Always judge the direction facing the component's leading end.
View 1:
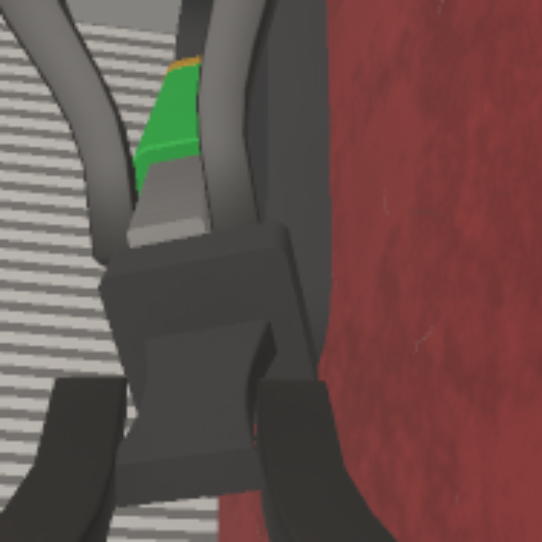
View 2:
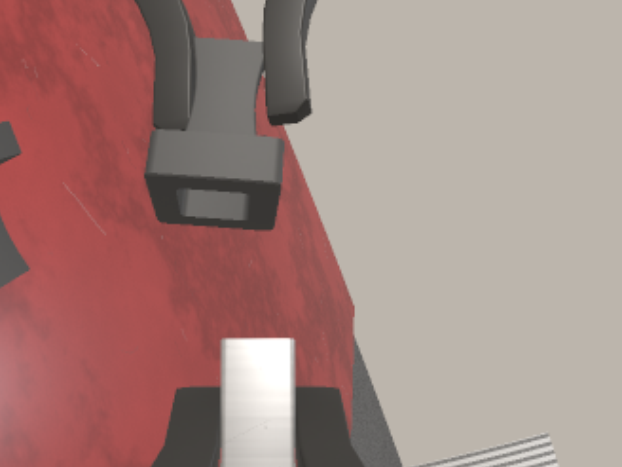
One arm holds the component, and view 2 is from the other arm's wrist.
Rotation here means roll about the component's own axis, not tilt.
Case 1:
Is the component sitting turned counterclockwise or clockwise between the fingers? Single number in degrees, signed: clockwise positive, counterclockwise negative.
14.6
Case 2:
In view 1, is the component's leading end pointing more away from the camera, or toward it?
away
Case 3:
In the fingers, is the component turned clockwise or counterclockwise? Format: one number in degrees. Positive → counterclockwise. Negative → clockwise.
-14.6
